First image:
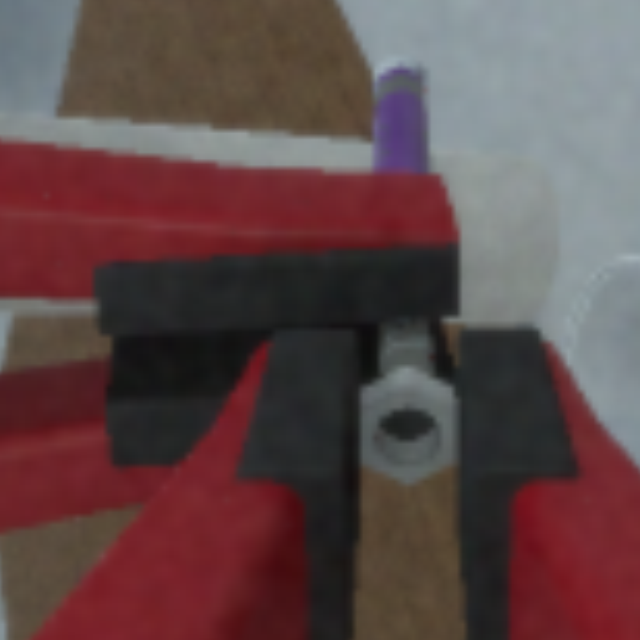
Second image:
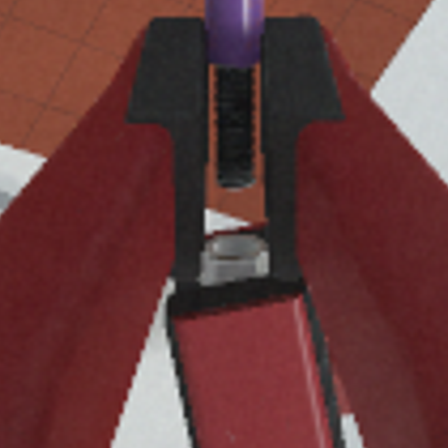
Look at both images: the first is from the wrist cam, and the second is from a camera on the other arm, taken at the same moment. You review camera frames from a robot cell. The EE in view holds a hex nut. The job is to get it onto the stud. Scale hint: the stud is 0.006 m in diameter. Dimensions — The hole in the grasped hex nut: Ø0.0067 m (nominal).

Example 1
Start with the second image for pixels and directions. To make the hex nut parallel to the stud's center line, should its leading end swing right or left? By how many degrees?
0 degrees
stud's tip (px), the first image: (406, 367)
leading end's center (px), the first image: (407, 411)
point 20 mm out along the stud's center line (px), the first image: (408, 466)
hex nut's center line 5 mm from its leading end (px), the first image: (408, 437)
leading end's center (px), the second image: (235, 246)
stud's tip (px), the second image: (235, 182)
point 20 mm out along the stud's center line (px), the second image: (236, 315)
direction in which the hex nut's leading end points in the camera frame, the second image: [-0.01, -0.99, -0.13]
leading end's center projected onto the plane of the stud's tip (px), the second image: (235, 182)
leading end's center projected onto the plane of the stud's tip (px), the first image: (406, 367)
